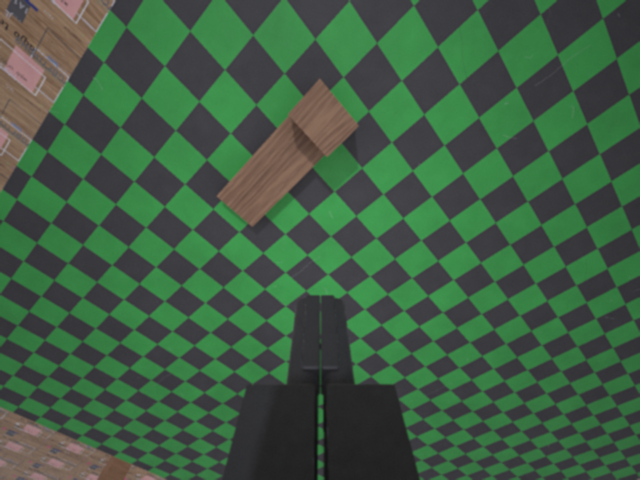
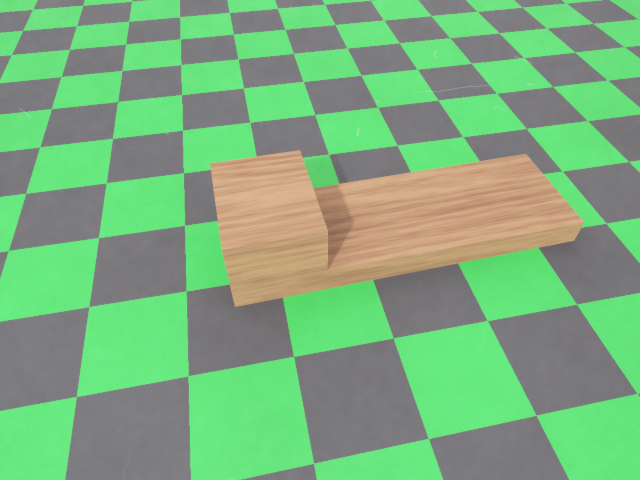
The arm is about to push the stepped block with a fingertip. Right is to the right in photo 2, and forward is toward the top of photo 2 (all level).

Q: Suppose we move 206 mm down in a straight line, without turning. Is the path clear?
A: Yes
